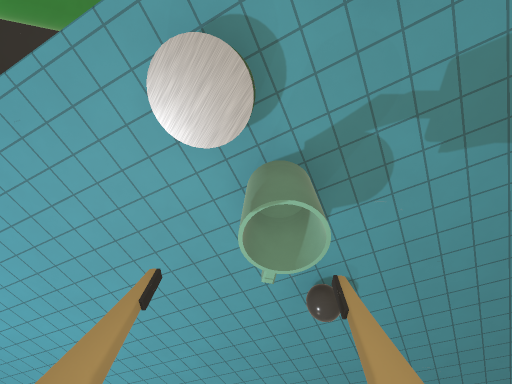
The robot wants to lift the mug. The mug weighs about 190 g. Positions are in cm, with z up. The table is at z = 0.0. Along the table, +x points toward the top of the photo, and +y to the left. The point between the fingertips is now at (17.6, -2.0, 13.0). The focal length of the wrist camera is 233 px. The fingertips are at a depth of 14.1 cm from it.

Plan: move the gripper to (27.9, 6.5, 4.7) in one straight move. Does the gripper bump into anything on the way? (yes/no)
no

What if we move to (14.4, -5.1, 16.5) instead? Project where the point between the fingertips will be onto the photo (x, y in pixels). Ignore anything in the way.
(300, 374)

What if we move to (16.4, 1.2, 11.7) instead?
(201, 272)

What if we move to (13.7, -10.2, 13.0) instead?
(370, 323)

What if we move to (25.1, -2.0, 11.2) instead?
(245, 146)

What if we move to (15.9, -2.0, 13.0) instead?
(246, 295)

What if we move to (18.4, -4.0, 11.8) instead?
(279, 252)

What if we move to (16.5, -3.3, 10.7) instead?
(267, 263)

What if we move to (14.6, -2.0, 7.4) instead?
(251, 251)
